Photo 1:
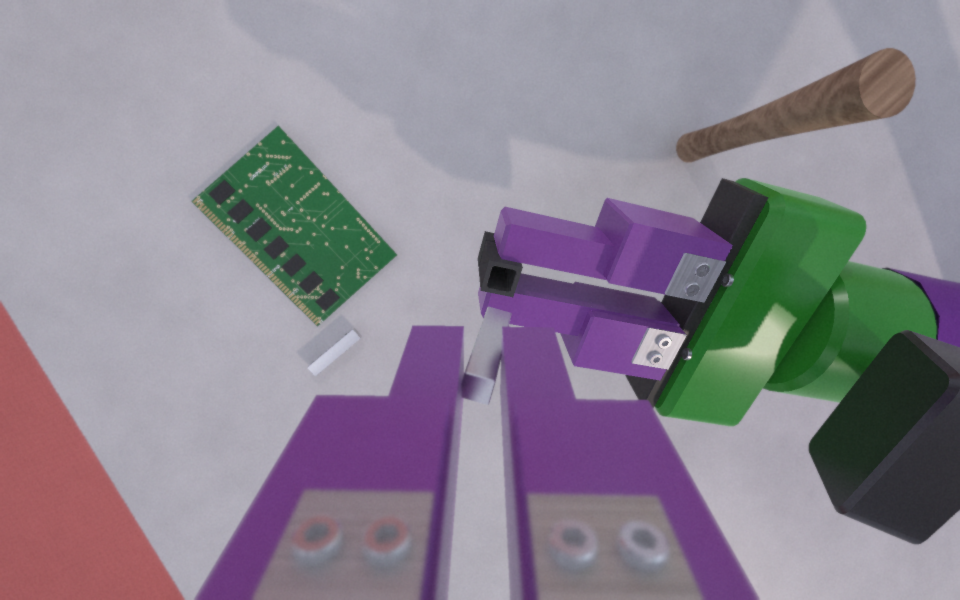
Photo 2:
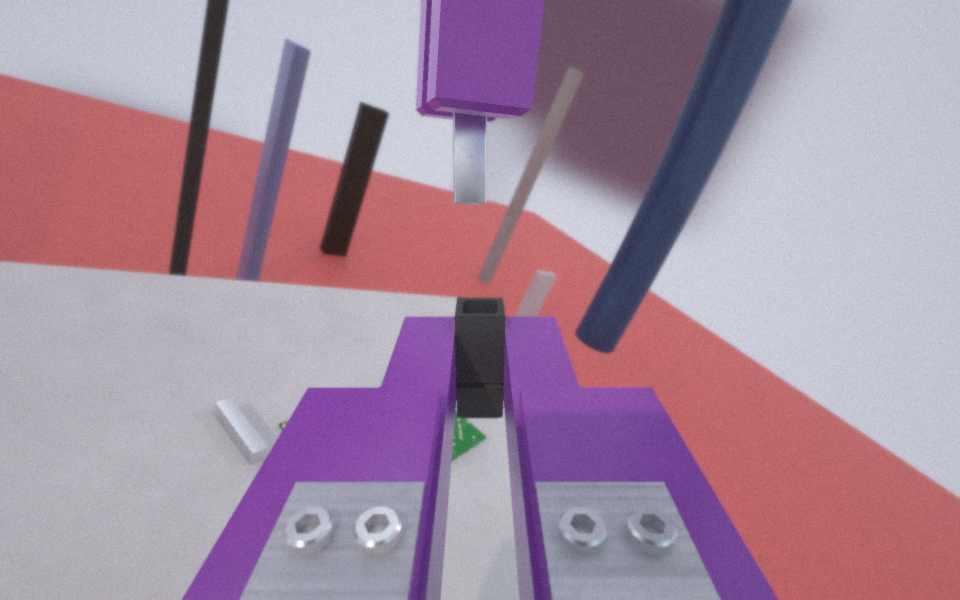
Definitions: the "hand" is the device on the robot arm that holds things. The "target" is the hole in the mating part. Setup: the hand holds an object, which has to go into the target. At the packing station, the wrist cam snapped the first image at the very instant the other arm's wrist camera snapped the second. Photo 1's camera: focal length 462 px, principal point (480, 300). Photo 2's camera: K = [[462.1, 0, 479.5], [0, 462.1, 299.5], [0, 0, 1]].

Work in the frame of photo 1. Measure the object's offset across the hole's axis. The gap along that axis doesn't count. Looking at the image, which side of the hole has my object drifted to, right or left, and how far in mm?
Left, 4 mm

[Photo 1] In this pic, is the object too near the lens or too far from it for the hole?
Too far

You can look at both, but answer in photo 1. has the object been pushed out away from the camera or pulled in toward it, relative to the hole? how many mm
pushed out away from the camera, 1 mm

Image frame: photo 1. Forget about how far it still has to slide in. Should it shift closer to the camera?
Yes

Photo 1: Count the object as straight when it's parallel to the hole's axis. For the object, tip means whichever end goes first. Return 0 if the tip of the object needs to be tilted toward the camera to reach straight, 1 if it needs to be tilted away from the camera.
0

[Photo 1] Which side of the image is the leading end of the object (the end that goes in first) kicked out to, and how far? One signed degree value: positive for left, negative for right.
-11.5°

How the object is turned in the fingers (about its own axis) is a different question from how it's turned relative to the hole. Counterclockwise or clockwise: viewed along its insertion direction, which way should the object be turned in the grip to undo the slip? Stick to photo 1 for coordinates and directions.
It should be turned counterclockwise in the grip.
